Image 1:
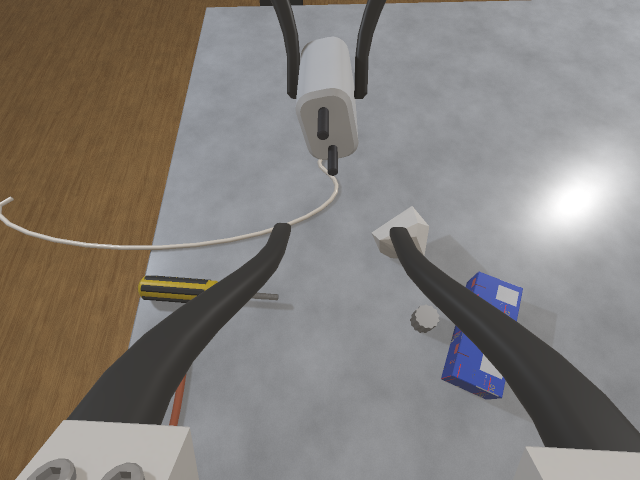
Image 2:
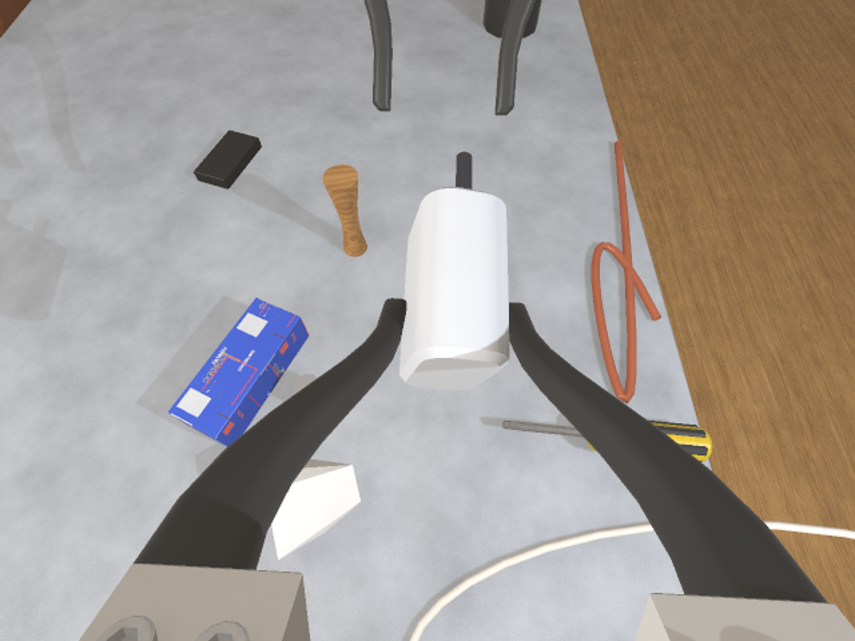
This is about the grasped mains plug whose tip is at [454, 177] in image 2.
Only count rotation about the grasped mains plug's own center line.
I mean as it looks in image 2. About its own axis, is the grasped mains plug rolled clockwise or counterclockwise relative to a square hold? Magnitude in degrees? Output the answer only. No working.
Clockwise, 12.8 degrees
